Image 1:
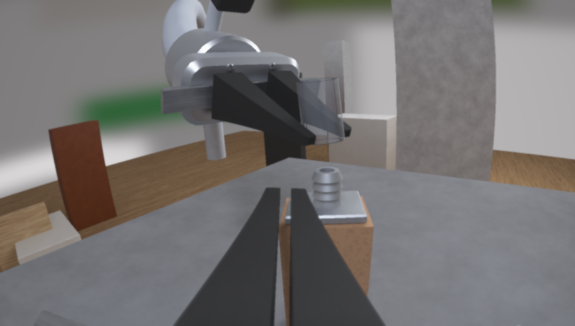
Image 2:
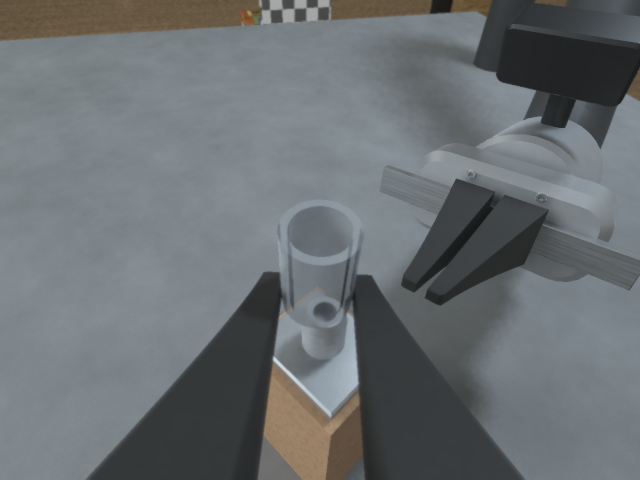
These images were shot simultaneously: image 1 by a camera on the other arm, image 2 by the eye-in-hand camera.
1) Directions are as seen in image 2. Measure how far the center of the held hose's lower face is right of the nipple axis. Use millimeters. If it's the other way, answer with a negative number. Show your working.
Bottom at (316, 297), nipple at (324, 311)
Gap along the axis ≈ 14.3 mm
Pushed straight on, it lands at (316, 322)
Its miss has a component of 8.5 px left
Scale that way ≈ 2.9 px/mm
Offset = 8.5 / 2.9 = 2.9 mm
Answer: -2.9

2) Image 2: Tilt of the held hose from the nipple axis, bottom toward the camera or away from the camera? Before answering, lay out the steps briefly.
Bottom at (316, 297)
30 mm back along its center line: (320, 236)
If it were straight, that would be at (318, 228)
The difference has a component of 7.5 px toward the camera
At about 2.68 px/mm, that's 7.5 / 2.68 = 2.8 mm
Its top leans asin(2.8 / 30) = 5° that way, so its bottom points away from the camera
Answer: Away

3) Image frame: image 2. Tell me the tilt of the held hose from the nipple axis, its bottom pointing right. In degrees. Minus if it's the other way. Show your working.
Bottom at (316, 297)
30 mm back along its center line: (320, 236)
If it were straight, that would be at (318, 228)
The difference has a component of 2.1 px right
At about 3.86 px/mm, that's 2.1 / 3.86 = 0.5 mm
Its top leans asin(0.5 / 30) = 1° that way, so its bottom points left
Answer: -1

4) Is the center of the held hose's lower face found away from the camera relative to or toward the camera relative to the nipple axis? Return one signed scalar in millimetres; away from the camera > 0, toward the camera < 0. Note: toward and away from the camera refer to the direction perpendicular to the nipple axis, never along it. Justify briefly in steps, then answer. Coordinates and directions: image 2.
Image 2: bottom at (316, 297), nipple at (324, 311)
Image 1: bottom at (324, 141), nipple at (326, 170)
Let g be the gap along the axis, d the offset away from image 2's camera, and s the offset to the right in image 2
s ≈ -2.9 mm
In image 2 it looks 4.3 mm out along the axis: 0.57 g + 0.82 d + 0.02 s = 4.3
In image 1 it looks 15.2 mm out along the axis: 0.96 g - 0.21 d - 0.2 s = 15.2
Solving: g = 14.2 mm, d = -4.6 mm
Answer: -4.6
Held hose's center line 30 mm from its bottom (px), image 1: (317, 84)
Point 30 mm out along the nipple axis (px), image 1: (325, 112)
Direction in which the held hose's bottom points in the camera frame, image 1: [0.13, 0.97, 0.19]
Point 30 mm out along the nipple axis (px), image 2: (328, 253)
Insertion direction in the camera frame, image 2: [-0.02, 0.71, 0.71]
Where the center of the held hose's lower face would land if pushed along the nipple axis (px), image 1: (325, 167)

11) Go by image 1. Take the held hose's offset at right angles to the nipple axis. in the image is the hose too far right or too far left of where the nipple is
too far left

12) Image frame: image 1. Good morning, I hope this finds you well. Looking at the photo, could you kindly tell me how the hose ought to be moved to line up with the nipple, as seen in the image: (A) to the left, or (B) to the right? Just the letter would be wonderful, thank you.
B

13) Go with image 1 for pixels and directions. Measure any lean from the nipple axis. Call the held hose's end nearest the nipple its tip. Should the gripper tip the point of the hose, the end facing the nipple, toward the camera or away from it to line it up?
Away from it

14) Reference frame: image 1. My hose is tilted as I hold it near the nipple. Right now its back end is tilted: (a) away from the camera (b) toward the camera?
a
